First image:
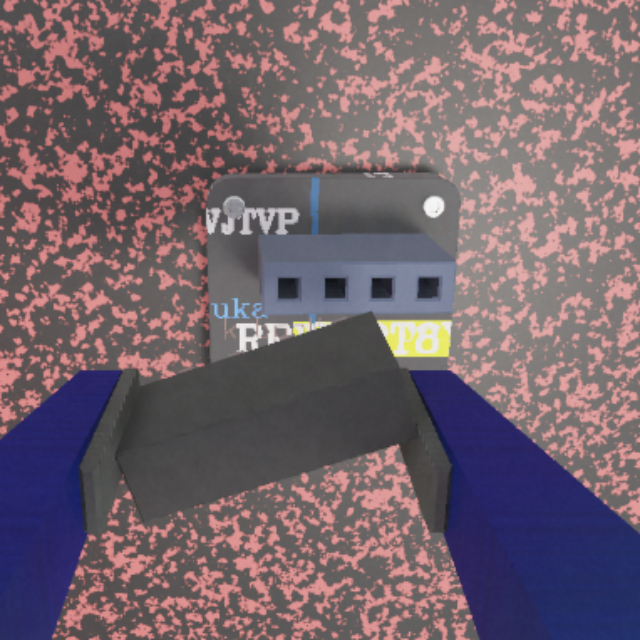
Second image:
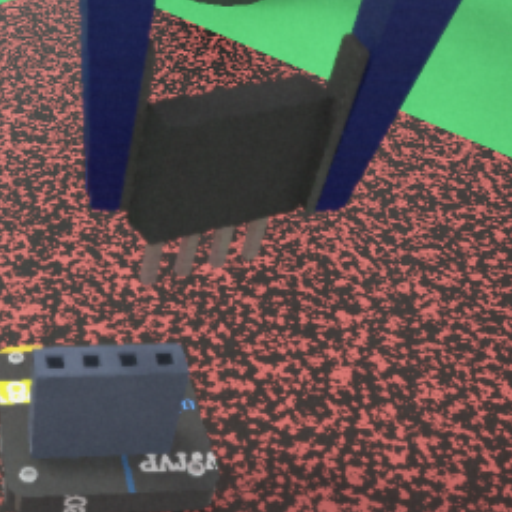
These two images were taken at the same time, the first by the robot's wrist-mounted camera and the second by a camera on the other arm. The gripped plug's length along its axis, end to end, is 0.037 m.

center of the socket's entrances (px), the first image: [358, 288]
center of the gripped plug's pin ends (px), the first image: [264, 351]
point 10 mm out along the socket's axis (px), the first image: [366, 303]
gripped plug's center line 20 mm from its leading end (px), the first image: [265, 396]
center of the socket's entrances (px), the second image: [110, 359]
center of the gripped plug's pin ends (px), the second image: [198, 268]
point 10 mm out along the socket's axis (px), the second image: [115, 324]
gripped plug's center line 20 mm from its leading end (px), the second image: [220, 183]
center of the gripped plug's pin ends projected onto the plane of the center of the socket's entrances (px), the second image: [181, 342]
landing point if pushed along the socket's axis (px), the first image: [261, 315]
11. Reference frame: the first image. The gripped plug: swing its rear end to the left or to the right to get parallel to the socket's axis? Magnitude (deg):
right, 0.9°
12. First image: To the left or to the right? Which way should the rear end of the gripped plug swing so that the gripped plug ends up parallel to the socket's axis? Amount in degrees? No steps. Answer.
right, 0.9°
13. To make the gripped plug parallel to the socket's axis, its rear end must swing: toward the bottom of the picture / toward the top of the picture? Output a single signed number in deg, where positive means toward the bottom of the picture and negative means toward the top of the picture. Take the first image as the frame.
0.5
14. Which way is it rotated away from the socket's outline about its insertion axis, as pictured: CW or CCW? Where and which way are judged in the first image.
CCW
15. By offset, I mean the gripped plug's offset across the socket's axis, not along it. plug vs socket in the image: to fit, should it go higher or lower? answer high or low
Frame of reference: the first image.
high
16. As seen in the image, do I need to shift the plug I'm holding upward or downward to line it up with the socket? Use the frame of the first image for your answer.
upward
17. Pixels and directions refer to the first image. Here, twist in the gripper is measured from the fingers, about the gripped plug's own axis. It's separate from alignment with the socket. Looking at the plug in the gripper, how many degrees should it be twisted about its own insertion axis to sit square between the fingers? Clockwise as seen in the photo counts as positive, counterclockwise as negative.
18.6°
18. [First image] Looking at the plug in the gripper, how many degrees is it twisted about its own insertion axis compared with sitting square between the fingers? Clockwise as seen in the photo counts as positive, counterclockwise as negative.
-18.6°
